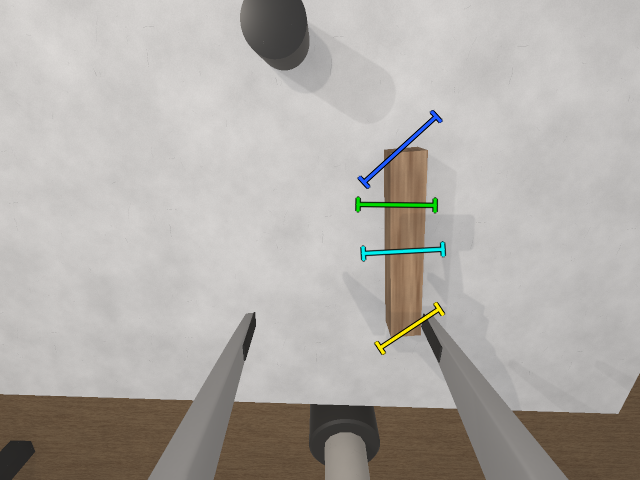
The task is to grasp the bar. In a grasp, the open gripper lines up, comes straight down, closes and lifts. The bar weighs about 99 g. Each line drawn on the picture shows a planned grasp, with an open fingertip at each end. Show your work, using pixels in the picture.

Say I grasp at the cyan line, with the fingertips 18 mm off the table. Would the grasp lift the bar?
Open fingertips: [363, 253] and [442, 249]
Way in: clear.
The fingers overlap it by 12 mm from their tips.
Width at the pads: 30 mm
Once gripped, the pads press on it head-on.
Weight: about 99 g
Center of mass: [403, 248], 2 mm horizontally from the middle of where it's gripped
The pads can hold that.
Answer: Yes
